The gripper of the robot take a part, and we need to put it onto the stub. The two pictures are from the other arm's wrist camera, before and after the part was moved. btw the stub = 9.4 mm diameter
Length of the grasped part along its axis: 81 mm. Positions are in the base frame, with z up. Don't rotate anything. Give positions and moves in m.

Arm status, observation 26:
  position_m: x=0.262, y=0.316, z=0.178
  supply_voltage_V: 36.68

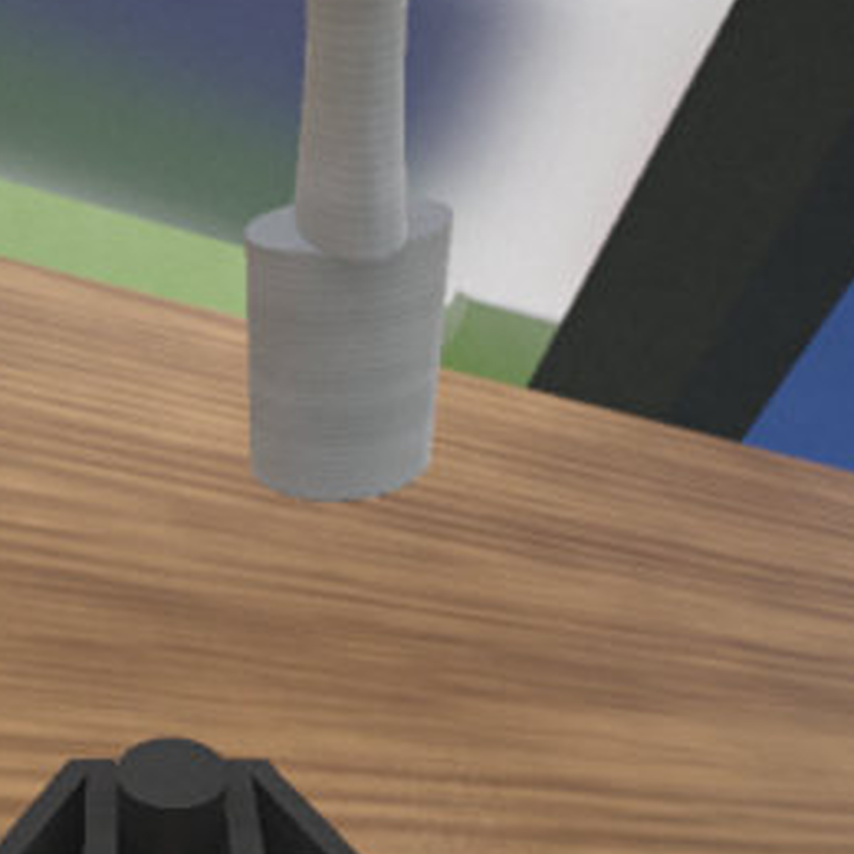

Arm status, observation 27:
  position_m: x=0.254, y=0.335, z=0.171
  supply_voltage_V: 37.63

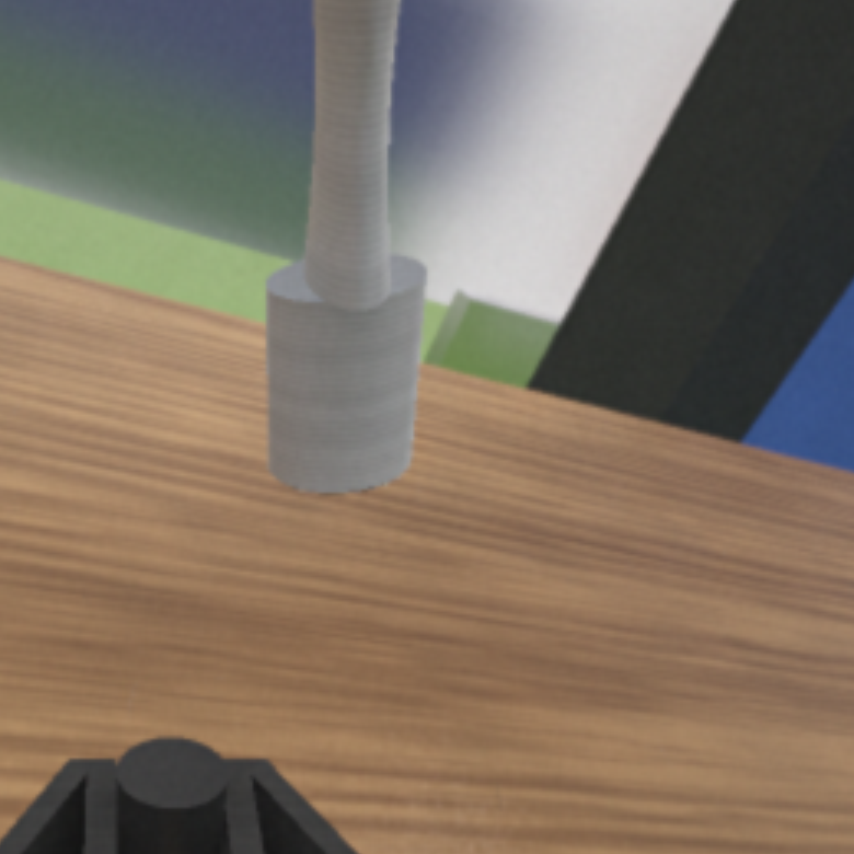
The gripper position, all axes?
x=0.254, y=0.335, z=0.171

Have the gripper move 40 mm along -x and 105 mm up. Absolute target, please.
x=0.214, y=0.335, z=0.276

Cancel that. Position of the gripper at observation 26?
x=0.262, y=0.316, z=0.178

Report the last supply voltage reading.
37.63 V
